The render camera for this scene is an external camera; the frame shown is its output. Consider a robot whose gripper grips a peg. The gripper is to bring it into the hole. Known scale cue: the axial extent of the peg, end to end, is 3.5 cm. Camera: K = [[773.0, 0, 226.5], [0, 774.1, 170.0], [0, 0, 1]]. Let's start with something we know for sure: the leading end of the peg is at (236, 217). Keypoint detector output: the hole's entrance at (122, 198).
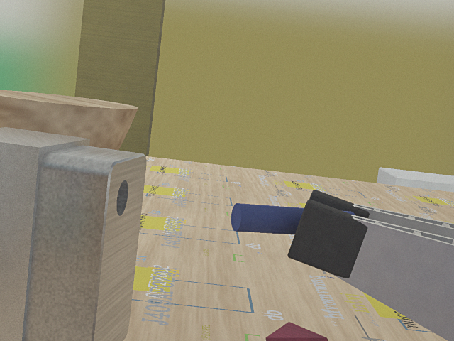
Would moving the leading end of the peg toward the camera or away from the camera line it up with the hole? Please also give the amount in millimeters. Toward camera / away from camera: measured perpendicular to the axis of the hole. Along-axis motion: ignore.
Toward, 2.9 mm
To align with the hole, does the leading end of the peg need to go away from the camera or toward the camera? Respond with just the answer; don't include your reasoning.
Toward
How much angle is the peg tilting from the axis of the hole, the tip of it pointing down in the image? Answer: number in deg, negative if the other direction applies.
4.5
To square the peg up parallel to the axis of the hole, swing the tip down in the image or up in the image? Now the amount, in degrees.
Up, 4.5°
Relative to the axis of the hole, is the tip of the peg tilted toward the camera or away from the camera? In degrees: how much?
Toward, 29.4°
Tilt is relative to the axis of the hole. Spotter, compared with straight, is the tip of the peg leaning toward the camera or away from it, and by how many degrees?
Toward the camera, 29.4°
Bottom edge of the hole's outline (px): (119, 215)
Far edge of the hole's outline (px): (127, 198)
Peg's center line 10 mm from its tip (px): (270, 219)
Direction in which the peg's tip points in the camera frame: [-0.93, -0.08, -0.35]
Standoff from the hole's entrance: 31.1 mm
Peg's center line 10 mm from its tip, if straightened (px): (272, 222)
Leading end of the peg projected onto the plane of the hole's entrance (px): (125, 200)
